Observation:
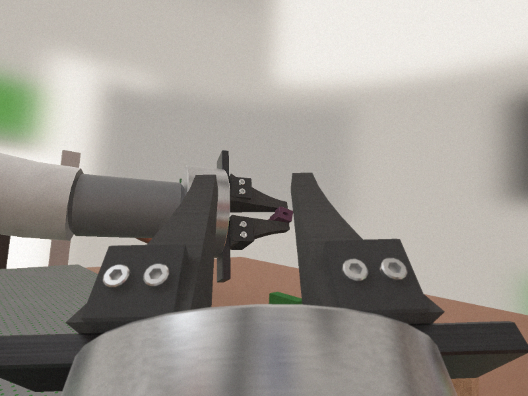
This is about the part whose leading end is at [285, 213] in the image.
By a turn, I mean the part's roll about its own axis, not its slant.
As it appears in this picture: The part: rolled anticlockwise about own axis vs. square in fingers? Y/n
no

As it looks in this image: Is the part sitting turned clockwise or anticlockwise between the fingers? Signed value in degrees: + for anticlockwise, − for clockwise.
-16

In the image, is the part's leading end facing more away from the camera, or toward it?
toward
